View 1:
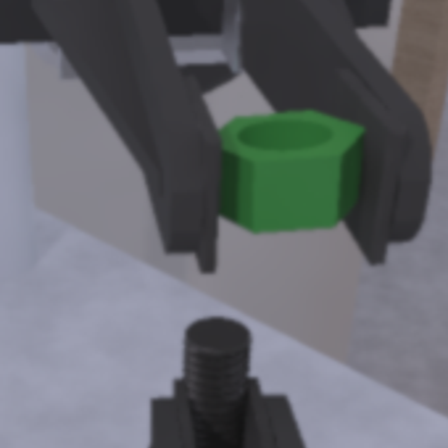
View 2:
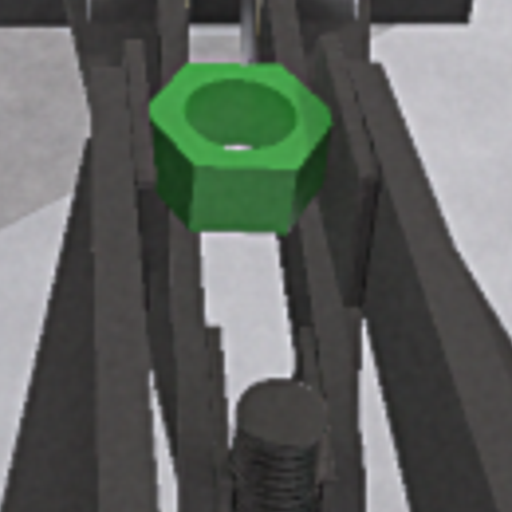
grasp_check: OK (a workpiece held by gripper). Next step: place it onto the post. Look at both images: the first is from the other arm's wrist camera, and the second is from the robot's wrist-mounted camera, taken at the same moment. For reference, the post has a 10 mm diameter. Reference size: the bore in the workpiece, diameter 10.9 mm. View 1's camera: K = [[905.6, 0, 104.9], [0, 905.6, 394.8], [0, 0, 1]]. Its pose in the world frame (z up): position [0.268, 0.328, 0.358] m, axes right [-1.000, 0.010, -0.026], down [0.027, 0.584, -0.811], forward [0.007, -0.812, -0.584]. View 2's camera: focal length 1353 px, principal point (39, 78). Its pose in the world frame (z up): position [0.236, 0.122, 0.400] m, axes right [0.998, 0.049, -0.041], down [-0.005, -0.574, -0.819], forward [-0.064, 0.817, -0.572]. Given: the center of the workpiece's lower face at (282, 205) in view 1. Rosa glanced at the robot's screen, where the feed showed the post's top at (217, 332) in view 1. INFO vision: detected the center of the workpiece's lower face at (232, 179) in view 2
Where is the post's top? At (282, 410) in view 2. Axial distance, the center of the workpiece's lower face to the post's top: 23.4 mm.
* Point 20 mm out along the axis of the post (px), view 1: (224, 201)
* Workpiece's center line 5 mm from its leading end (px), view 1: (283, 164)
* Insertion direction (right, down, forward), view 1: [0.03, 0.81, 0.58]
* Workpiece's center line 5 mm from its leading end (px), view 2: (236, 141)
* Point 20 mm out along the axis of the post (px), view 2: (296, 268)
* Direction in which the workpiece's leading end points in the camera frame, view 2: [-0.01, 0.80, 0.60]
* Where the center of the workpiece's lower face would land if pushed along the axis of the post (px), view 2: (222, 344)
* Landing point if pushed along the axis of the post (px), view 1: (267, 367)
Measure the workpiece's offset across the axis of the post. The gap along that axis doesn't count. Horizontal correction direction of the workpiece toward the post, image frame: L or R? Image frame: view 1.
L
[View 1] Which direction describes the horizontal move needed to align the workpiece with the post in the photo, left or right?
Left
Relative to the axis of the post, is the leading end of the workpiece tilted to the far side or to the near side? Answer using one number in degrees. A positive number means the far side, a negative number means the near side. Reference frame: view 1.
-1
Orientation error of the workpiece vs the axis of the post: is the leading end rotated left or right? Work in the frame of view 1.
Right
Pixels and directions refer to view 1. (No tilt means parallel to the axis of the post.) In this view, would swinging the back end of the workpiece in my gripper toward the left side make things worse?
Yes
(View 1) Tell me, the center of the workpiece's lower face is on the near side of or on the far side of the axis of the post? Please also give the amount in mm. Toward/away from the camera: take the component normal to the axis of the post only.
8 mm to the near side
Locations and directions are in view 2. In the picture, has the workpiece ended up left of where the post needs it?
Yes
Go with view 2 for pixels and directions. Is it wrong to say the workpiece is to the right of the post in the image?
Yes
